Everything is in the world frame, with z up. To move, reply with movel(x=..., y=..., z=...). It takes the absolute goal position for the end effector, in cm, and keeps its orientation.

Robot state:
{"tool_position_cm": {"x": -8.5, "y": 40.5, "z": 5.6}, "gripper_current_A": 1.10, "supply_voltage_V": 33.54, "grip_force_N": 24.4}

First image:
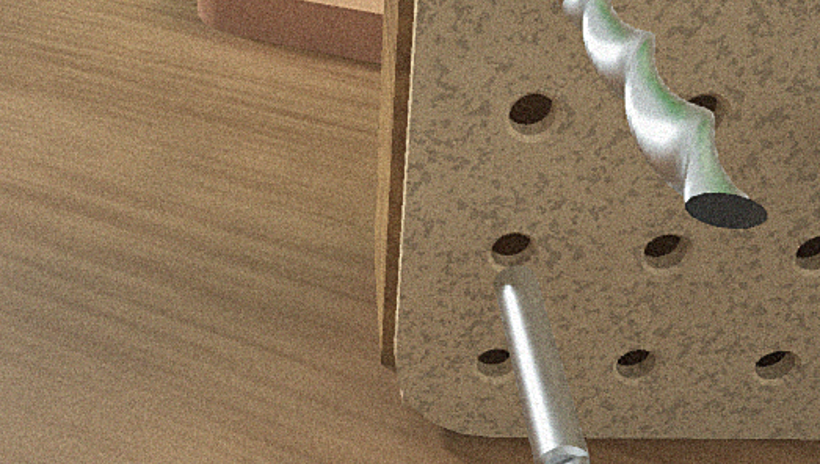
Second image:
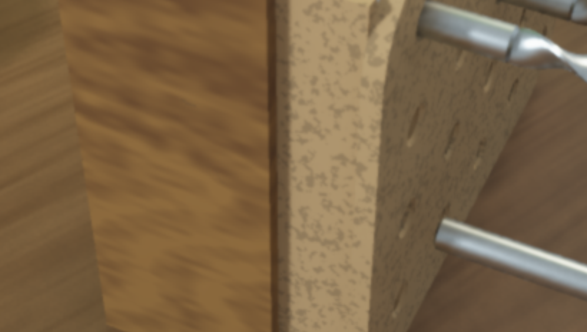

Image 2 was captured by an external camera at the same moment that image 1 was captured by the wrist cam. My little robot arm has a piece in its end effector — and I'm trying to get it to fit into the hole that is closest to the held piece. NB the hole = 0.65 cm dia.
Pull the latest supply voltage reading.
33.54 V

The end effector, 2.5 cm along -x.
movel(x=-11.0, y=40.5, z=5.6)
